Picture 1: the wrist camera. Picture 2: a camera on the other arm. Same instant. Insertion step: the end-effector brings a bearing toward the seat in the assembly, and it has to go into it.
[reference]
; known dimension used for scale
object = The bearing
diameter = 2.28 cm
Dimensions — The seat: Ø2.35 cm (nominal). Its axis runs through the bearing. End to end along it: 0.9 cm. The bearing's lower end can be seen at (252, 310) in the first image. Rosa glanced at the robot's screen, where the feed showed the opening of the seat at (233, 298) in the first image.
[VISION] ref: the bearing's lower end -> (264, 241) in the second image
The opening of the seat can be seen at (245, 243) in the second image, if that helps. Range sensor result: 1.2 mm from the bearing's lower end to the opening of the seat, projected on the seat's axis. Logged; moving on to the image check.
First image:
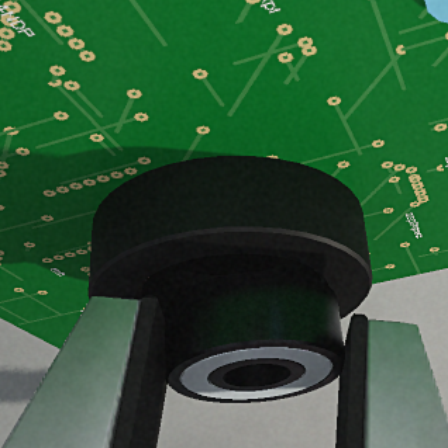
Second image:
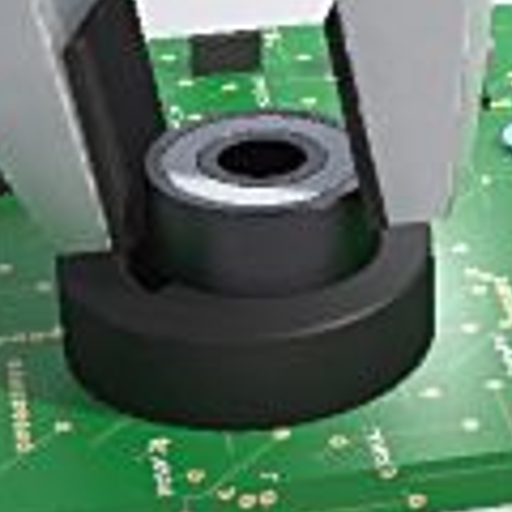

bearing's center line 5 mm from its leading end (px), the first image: (254, 346)
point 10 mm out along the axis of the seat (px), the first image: (236, 371)
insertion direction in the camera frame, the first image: [-0.08, -0.86, 0.51]
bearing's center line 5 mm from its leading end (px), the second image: (263, 195)
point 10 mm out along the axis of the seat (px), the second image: (239, 151)
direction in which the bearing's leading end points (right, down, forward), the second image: [-0.01, 0.90, 0.43]
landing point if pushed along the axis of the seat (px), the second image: (265, 252)
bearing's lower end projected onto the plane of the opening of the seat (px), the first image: (251, 301)
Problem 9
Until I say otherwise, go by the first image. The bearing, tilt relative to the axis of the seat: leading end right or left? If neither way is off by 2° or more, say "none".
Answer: none
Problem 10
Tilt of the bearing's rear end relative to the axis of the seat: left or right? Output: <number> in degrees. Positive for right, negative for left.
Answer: +1.0
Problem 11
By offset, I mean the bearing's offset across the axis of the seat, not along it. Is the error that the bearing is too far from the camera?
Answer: Yes
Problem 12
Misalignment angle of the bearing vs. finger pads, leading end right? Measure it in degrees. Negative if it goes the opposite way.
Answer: -10.3
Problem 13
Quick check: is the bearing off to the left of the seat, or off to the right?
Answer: It's off to the right.
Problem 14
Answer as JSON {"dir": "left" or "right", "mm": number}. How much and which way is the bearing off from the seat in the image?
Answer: {"dir": "right", "mm": 2}
